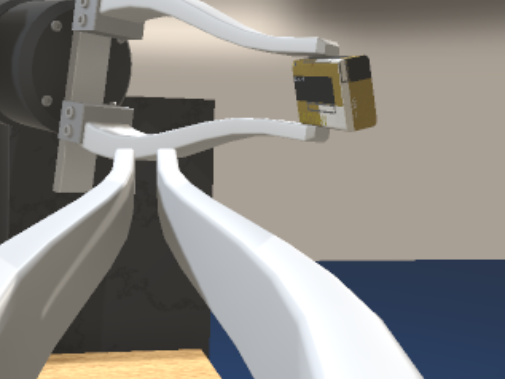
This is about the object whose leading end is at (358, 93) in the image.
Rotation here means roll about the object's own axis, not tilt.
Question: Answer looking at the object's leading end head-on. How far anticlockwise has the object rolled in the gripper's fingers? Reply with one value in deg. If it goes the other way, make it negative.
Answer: 17
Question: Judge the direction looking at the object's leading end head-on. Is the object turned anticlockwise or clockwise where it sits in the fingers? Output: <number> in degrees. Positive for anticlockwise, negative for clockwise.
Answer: 17
